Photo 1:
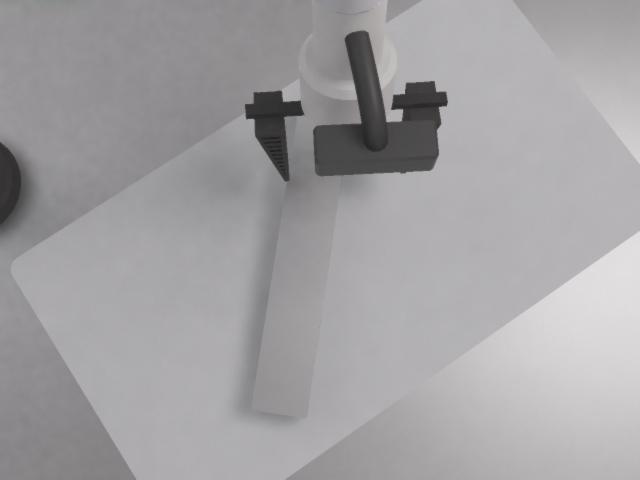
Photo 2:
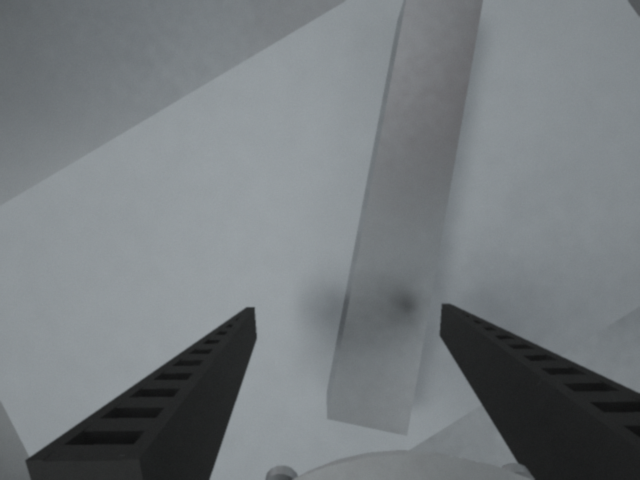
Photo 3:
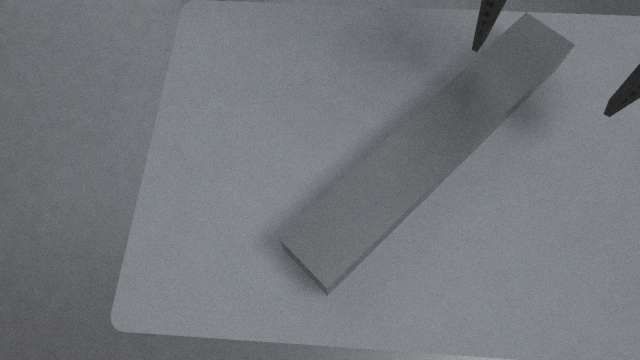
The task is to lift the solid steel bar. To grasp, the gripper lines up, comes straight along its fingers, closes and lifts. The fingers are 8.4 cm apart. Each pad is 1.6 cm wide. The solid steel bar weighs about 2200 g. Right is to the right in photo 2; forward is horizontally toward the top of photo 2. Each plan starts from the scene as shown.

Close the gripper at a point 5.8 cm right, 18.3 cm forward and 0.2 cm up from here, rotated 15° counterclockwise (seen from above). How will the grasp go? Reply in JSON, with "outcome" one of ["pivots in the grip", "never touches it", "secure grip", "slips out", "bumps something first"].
{"outcome": "never touches it"}

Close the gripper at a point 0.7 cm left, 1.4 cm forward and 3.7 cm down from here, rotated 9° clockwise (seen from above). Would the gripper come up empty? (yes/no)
yes

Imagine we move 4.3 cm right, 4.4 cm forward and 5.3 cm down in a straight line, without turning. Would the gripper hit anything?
Yes.
